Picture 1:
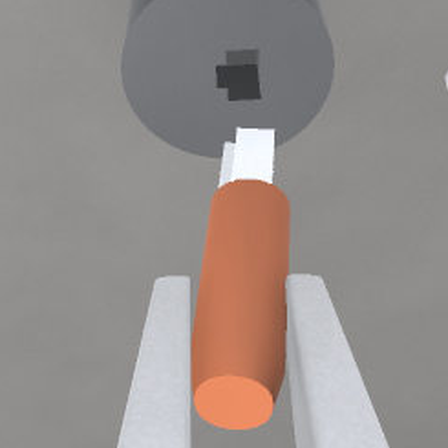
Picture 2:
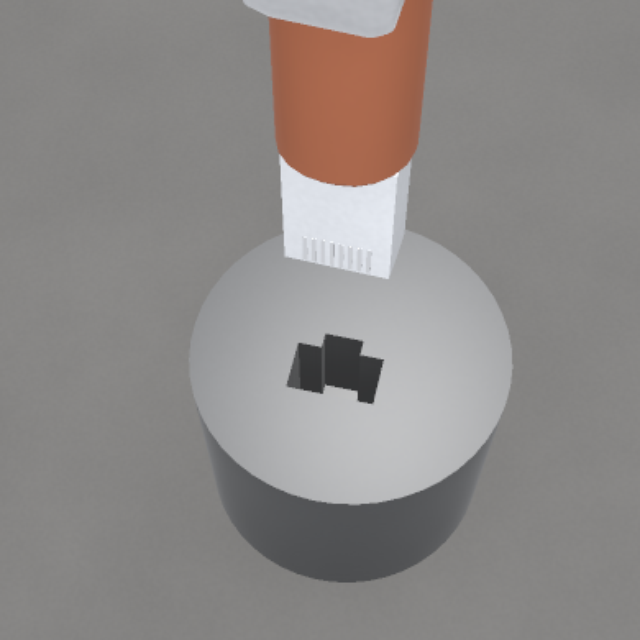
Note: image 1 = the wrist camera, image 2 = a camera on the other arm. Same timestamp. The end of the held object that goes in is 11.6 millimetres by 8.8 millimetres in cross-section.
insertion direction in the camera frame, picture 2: [0.03, 0.38, 0.93]
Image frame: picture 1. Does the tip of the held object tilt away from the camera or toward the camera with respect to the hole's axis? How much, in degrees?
toward, 1 degree
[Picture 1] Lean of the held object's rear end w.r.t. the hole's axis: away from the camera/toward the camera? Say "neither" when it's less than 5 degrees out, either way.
neither
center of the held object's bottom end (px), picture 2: [344, 246]
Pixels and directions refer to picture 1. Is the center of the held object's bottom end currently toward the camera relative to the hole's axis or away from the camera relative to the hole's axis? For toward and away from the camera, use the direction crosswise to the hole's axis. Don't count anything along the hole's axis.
toward
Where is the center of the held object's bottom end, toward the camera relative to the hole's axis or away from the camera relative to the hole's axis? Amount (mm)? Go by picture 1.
toward, 1 mm
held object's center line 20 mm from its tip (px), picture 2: [348, 96]
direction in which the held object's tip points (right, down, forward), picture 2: [0.03, 0.48, 0.88]
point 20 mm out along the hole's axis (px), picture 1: [249, 128]
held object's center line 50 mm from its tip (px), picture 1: [235, 377]
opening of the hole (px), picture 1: [243, 75]
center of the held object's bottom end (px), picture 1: [255, 154]
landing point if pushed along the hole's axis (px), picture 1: [246, 71]
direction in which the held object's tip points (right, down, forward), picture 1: [0.10, -0.55, 0.83]
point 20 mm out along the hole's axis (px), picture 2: [336, 291]
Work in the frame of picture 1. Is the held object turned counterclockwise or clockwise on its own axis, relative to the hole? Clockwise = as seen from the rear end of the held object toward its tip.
clockwise
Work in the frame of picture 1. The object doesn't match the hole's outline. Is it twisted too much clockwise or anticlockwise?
clockwise
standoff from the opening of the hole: 30 mm
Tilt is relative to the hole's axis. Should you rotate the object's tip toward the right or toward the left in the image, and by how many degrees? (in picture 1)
Toward the left, 7°
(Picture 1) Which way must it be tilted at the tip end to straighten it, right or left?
left
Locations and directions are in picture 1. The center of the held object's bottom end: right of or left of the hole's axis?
right
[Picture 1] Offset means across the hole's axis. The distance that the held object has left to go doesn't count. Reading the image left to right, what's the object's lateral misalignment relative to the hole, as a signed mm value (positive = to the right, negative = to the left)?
+1 mm
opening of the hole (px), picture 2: [335, 373]
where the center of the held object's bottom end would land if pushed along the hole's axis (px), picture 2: [340, 377]
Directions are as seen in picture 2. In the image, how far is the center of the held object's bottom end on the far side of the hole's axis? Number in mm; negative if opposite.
-1
